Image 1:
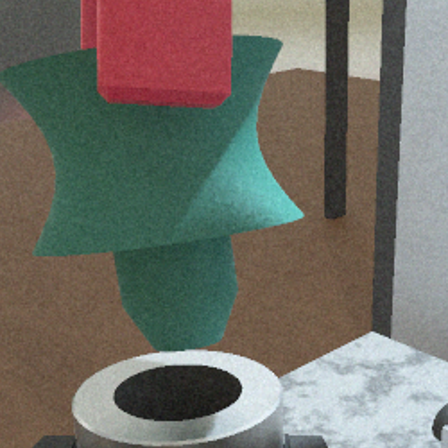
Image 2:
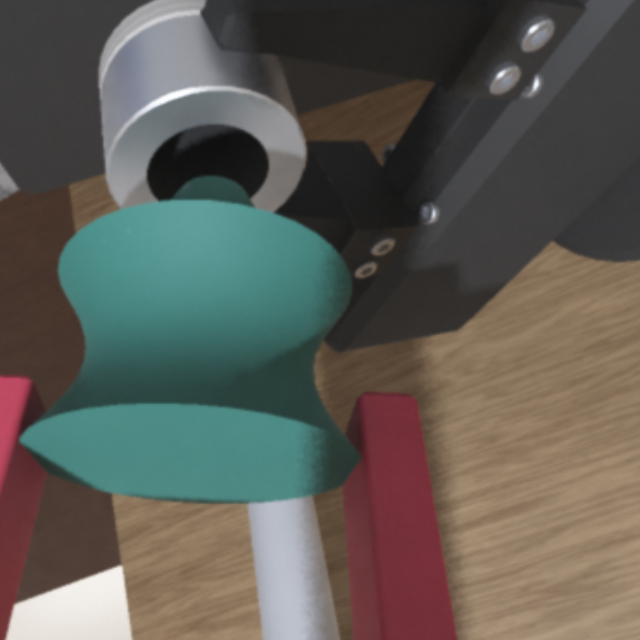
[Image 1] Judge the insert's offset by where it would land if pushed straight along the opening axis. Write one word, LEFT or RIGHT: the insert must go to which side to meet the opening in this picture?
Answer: LEFT
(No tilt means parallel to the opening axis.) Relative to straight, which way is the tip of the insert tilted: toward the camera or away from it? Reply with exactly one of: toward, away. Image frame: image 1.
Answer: toward
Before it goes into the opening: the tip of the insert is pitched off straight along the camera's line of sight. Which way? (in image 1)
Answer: Toward the lens
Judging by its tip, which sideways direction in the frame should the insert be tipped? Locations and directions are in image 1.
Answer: Left
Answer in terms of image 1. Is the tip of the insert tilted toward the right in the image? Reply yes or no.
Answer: yes
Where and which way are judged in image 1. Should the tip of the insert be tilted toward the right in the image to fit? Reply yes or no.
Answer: no
